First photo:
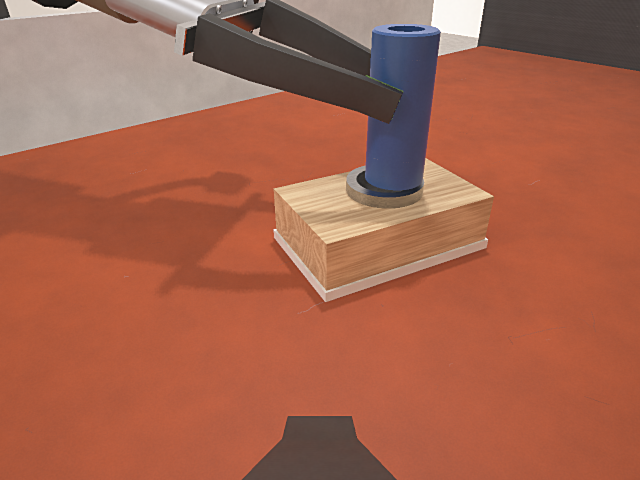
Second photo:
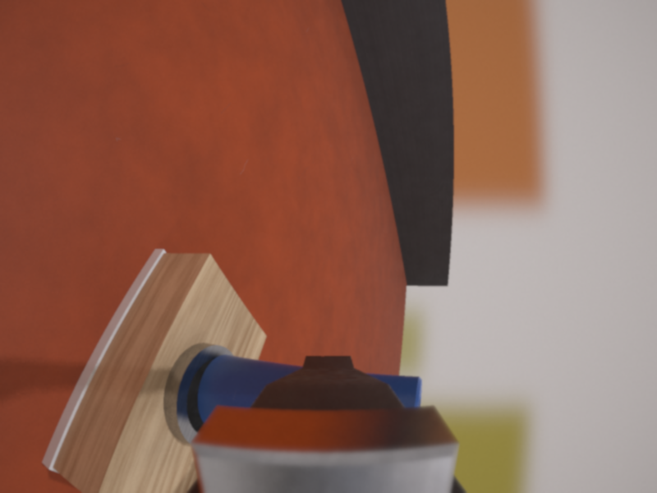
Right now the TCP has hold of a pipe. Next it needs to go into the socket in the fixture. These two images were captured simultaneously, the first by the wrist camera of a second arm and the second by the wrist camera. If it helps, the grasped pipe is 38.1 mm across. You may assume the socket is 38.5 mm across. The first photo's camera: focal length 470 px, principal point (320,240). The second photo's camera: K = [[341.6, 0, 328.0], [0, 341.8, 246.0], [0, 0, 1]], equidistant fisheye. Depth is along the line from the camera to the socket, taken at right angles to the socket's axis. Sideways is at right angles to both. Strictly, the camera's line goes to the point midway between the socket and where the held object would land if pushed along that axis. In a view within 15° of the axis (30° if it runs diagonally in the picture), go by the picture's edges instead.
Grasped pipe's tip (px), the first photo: (393,177)
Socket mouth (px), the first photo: (385,179)
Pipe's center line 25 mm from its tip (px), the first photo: (396,141)
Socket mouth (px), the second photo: (212,397)
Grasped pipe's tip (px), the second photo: (222,392)
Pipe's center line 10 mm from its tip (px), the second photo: (239,396)
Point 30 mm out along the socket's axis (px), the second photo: (268,410)
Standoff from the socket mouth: 2 mm
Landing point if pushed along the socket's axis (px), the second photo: (219,391)
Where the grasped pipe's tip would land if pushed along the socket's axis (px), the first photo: (393,180)
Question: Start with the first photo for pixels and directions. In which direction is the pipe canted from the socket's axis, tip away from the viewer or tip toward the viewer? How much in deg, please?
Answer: 0°
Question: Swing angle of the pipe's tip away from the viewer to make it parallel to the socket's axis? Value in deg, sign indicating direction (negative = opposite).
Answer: 0
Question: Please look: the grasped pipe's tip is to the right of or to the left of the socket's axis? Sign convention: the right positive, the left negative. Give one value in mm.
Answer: 6
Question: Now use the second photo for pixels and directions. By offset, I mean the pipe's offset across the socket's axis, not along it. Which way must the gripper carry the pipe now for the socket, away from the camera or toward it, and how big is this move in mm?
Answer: Toward the camera, 4 mm.
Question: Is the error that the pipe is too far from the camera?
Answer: Yes
